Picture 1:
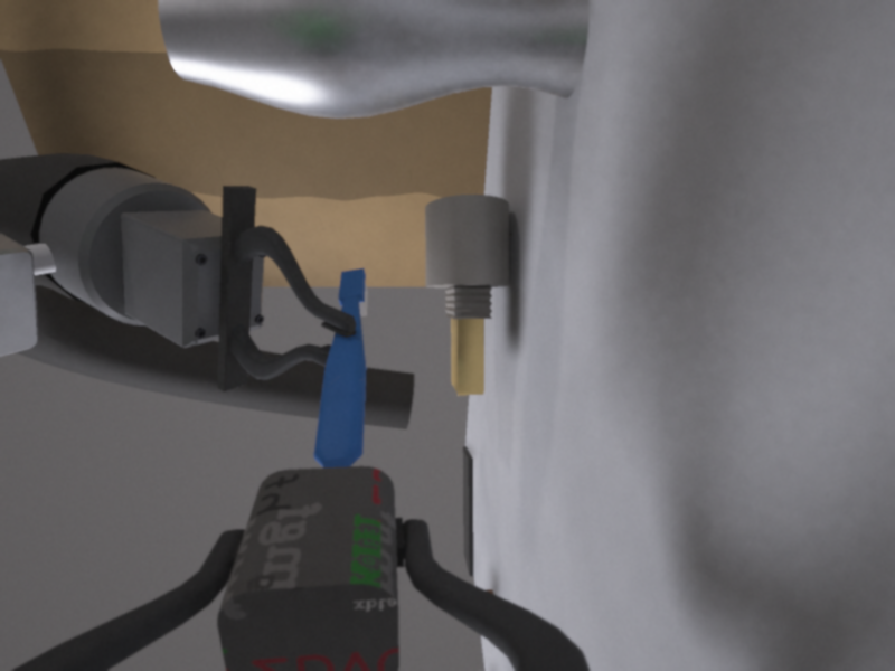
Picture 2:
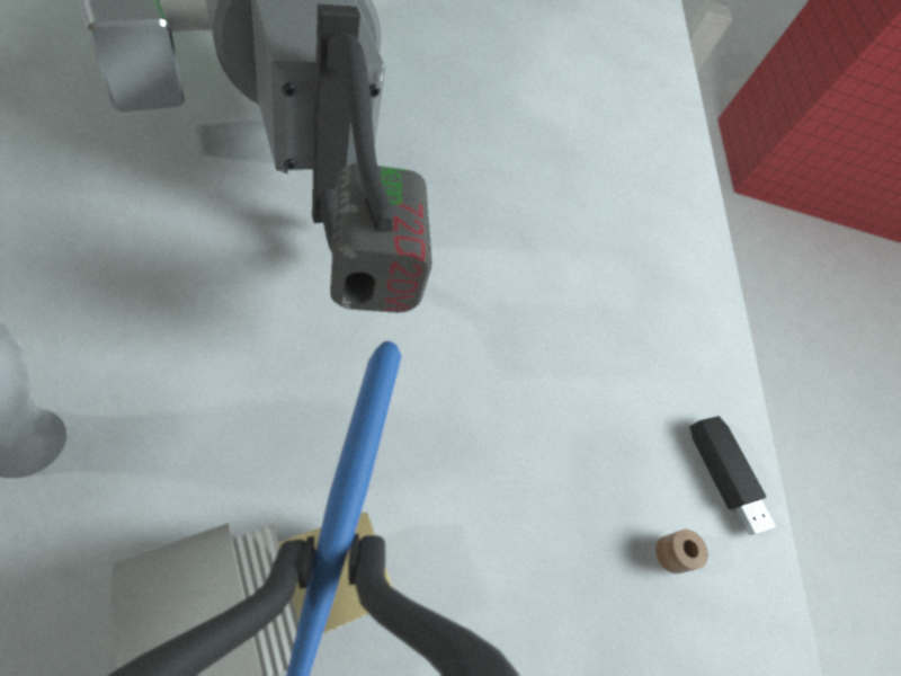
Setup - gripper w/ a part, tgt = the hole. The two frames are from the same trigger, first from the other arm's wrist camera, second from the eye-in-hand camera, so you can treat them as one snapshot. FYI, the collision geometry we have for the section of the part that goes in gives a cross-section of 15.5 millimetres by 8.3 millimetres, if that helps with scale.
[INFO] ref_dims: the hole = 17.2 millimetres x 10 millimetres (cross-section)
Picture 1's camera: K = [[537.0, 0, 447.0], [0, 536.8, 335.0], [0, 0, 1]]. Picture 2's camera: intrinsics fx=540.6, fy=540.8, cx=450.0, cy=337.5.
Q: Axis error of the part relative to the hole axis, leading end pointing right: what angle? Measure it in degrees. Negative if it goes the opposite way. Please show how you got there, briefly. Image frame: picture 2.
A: Leading end at [387, 348]
50 mm back along its center line: [343, 507]
If it were straight, that would be at [389, 512]
The difference has a component of 46.2 px left
At about 3.92 px/mm, that's 46.2 / 3.92 = 11.8 mm
Its rear end leans asin(11.8 / 50) = 14° that way, so its leading end points right
So: 14
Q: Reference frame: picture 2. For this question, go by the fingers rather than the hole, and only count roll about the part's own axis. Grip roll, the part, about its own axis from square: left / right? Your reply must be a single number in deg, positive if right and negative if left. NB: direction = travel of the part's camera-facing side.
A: 20
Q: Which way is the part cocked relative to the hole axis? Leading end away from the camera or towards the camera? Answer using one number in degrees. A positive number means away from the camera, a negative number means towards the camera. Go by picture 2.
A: 1
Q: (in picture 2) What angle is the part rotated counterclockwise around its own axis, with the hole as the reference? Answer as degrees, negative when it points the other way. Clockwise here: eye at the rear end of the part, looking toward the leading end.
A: -11
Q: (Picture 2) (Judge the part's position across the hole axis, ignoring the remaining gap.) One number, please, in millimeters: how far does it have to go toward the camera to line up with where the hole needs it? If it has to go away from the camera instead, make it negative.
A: -1.9 mm
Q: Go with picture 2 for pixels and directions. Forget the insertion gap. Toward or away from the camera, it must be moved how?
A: Away from the camera
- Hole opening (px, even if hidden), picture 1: [340, 493]
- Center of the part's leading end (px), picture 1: [337, 463]
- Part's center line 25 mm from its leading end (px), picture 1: [342, 407]
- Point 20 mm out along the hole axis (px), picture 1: [344, 449]
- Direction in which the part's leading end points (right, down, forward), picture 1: [0.10, 0.59, -0.80]
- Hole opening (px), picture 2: [359, 288]
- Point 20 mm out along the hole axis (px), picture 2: [358, 338]
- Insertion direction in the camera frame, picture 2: [-0.08, -0.84, 0.54]
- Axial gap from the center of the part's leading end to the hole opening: 25.0 mm
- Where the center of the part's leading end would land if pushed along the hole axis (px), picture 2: [386, 285]
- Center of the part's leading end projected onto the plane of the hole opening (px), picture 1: [330, 520]
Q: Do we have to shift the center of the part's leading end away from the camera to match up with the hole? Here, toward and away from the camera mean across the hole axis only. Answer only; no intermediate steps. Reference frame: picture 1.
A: No
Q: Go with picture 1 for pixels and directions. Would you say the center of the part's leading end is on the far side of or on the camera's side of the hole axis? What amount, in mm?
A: 9.0 mm to the far side
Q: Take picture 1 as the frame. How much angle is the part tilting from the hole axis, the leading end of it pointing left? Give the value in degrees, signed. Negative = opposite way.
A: -2
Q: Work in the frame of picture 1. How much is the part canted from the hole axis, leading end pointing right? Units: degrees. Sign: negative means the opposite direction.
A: 2
